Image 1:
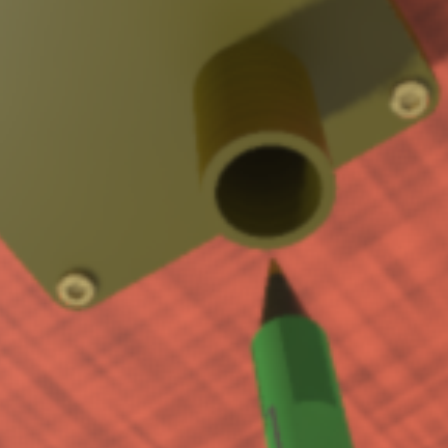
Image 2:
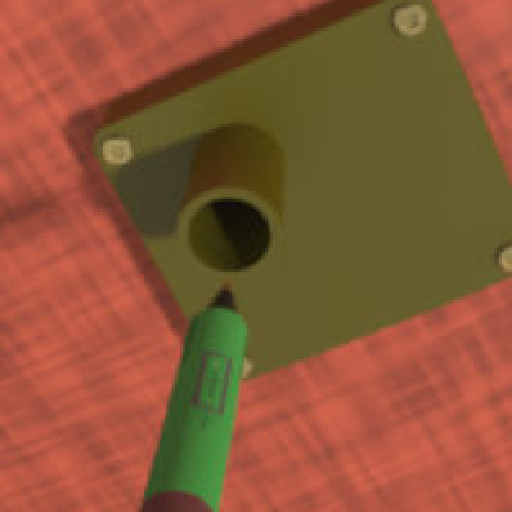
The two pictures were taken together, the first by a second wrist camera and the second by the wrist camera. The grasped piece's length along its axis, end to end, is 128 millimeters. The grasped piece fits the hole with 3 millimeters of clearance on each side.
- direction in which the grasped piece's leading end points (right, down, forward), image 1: [-0.18, -0.47, 0.86]
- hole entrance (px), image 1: (268, 192)
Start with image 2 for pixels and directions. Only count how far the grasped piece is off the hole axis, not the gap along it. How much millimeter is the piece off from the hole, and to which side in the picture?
1 mm to the right
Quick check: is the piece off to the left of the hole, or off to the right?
It's off to the right.
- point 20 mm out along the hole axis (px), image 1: (282, 269)
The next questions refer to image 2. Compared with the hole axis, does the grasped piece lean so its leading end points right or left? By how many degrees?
right, 1°
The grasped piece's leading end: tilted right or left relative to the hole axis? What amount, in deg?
right, 1°
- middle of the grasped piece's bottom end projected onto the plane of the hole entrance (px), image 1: (261, 192)
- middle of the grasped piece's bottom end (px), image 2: (227, 284)
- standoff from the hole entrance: 18 mm
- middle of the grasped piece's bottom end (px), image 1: (273, 261)
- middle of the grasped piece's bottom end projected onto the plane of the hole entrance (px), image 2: (234, 235)
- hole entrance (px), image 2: (229, 235)
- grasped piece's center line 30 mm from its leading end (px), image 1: (303, 413)
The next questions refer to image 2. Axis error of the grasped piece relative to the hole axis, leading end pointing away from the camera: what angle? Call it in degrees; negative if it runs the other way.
3
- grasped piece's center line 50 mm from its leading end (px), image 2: (192, 450)
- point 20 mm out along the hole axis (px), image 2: (220, 289)
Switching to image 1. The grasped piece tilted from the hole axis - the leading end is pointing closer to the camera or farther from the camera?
closer
